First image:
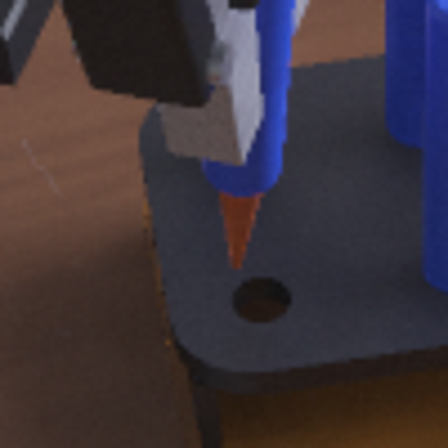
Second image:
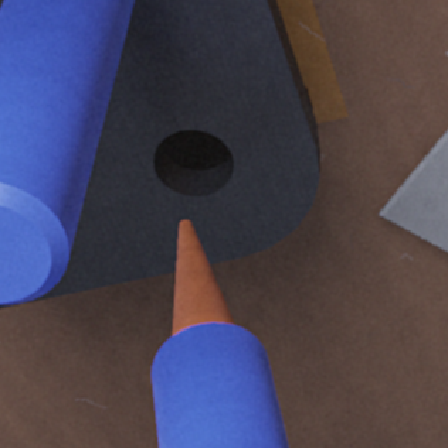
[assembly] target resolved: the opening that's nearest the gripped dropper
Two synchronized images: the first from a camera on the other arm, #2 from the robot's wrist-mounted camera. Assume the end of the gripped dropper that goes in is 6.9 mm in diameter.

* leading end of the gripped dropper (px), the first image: [236, 264]
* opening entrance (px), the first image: [261, 299]
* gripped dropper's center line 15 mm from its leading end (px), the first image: [239, 207]
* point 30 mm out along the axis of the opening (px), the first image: [249, 148]
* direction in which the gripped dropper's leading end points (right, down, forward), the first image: [-0.09, 0.31, 0.95]
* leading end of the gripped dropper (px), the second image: [185, 225]
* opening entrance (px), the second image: [193, 163]
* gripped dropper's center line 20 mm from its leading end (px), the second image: [204, 334]
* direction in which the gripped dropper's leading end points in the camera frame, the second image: [-0.13, -0.49, 0.86]
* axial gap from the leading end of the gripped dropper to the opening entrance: 6.6 mm
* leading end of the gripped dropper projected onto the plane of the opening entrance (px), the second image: [191, 189]
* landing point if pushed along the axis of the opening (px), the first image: [238, 296]
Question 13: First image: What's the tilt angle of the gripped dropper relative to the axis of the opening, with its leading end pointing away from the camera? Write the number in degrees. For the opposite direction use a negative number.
11
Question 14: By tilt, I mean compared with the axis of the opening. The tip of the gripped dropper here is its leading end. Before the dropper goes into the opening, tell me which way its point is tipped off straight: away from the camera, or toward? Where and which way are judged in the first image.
Away
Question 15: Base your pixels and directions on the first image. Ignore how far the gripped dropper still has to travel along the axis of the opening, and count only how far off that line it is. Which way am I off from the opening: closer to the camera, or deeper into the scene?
Deeper into the scene.
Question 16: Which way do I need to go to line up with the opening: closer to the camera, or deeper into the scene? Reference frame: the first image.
Closer to the camera.
